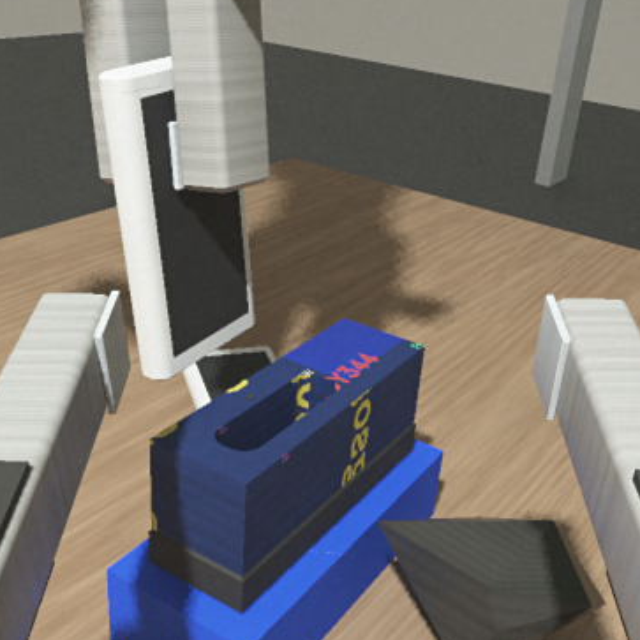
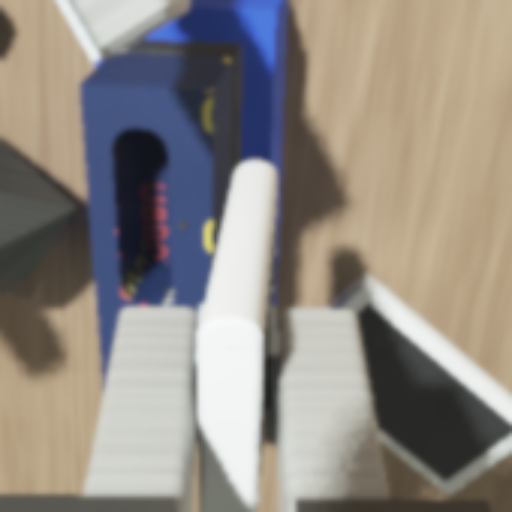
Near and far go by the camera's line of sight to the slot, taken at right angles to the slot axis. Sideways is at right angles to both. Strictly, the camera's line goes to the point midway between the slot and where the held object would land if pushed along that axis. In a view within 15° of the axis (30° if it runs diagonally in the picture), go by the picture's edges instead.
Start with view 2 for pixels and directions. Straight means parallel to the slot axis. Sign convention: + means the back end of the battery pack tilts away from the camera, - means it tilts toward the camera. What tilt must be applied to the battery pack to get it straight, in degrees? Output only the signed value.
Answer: +5

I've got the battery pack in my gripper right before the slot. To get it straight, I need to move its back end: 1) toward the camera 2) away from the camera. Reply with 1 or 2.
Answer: 2

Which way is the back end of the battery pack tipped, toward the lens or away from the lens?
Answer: Toward the lens

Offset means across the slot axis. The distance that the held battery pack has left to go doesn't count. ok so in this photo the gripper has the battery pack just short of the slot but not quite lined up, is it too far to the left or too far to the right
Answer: too far to the right

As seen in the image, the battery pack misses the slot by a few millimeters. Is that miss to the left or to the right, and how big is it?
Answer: To the right, 23.7 mm

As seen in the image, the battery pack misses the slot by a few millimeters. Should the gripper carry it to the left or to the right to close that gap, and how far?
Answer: To the left, 23.7 mm

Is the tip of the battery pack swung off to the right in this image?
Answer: No.

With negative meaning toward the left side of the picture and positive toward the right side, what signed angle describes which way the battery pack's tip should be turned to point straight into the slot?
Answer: +3°

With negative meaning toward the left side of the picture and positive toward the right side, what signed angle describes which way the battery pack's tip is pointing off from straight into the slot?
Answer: -3°
